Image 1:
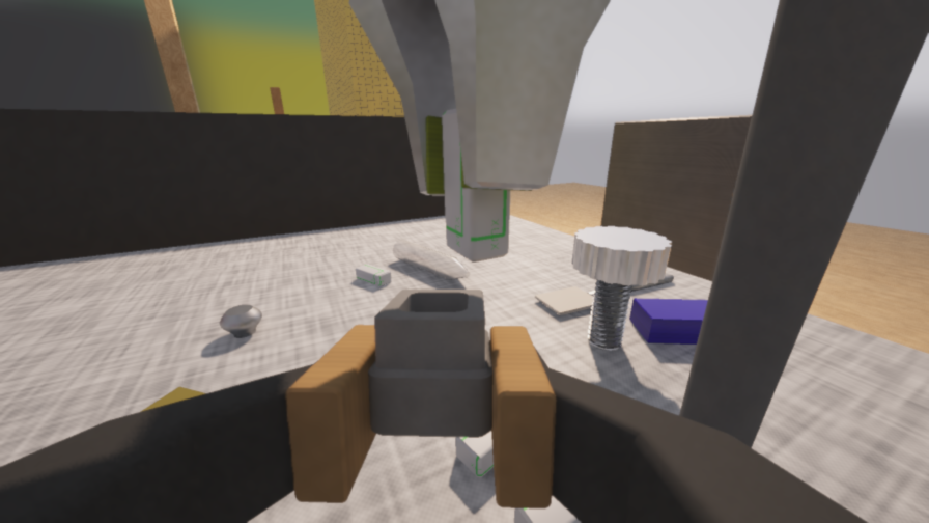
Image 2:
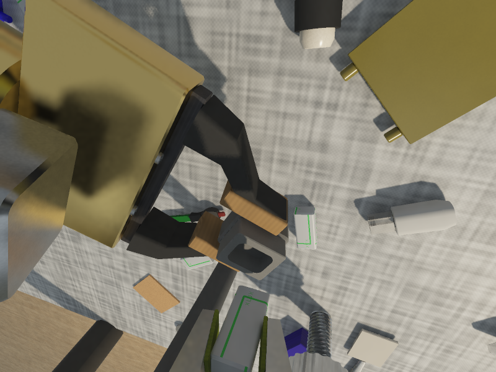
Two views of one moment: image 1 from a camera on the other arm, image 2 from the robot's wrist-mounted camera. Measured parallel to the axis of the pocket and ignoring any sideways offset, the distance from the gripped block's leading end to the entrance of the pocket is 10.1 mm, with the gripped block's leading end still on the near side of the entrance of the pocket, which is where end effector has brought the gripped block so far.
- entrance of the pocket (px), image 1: (436, 300)
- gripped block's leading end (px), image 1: (476, 252)
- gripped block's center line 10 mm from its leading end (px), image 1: (476, 212)
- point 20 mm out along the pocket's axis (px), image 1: (435, 211)
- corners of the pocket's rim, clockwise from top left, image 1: (412, 291), (469, 292), (467, 312), (395, 311)
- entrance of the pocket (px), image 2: (250, 258)
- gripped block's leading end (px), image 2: (253, 295)
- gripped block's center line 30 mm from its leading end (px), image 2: (230, 365)
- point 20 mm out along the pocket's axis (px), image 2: (244, 299)
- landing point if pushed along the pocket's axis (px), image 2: (255, 276)
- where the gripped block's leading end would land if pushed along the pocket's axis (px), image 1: (476, 292)
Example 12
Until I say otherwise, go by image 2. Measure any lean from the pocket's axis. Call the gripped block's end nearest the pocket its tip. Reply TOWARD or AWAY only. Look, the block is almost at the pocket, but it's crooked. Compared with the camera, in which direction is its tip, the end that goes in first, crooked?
AWAY
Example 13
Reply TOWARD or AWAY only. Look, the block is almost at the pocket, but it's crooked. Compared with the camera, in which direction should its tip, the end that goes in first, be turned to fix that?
TOWARD
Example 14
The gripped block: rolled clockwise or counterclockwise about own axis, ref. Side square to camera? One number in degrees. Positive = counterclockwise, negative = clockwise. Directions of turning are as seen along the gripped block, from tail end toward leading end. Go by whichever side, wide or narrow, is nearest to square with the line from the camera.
8
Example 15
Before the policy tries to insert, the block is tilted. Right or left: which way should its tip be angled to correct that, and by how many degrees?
Left, 11 degrees
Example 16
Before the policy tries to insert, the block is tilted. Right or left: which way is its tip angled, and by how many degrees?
Right, 11 degrees
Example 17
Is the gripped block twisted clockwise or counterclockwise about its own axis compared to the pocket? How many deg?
counterclockwise, 29°
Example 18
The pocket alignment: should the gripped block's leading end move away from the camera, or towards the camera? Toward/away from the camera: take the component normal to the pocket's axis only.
towards
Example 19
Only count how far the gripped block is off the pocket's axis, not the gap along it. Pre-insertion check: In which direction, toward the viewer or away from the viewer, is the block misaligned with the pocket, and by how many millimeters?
Away from the viewer, 12.1 mm
